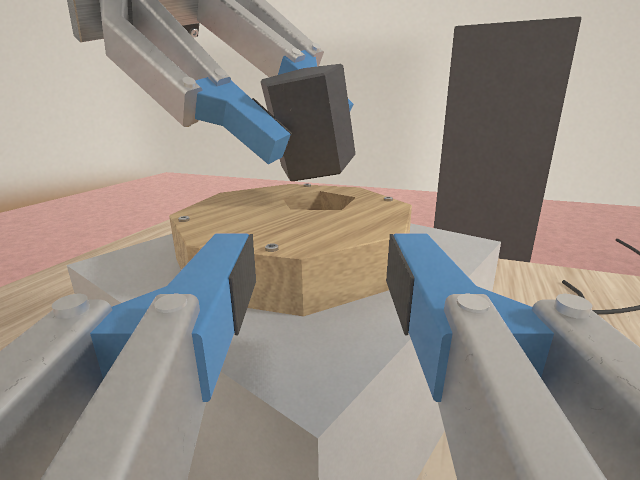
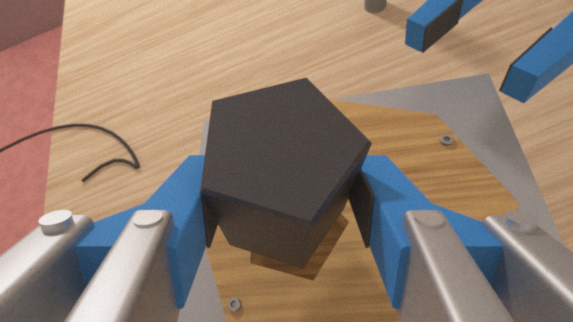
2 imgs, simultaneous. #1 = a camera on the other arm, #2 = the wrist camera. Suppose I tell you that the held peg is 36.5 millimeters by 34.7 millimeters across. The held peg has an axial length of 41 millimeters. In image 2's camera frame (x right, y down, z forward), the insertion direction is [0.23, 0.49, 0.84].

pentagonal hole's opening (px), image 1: (318, 200)
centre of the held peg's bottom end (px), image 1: (317, 166)
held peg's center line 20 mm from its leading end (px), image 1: (309, 123)
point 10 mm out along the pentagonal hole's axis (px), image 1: (317, 180)
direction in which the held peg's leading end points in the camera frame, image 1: [0.18, 0.85, 0.50]
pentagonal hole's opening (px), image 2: (293, 227)
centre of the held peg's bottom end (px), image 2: (282, 209)
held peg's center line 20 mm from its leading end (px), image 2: (281, 183)
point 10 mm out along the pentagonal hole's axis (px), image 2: (287, 217)
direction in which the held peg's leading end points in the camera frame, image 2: [0.00, 0.48, 0.88]
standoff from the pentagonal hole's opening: 16.5 mm
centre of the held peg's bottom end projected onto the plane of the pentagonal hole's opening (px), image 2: (293, 226)
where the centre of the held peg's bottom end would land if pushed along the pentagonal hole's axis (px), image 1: (318, 200)

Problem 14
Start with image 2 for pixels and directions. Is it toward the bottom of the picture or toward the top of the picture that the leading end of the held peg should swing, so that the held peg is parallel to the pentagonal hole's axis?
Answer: down

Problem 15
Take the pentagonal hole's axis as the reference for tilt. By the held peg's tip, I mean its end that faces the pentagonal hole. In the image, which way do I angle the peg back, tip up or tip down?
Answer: Tip down
